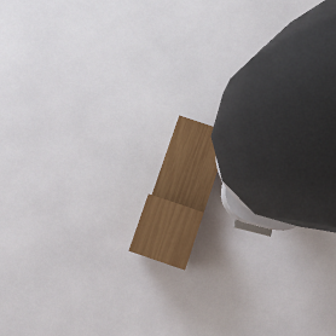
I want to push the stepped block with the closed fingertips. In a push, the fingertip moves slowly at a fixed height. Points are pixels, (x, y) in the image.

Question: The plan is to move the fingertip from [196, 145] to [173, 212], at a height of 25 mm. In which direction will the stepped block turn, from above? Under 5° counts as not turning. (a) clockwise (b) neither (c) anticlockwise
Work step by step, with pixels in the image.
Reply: In the image, it goes mostly down.
The center of mass is at [176, 206].
The push's line passes through the center of mass.
Pushing down, through the center of mass, slides it with almost no turn.
Answer: b
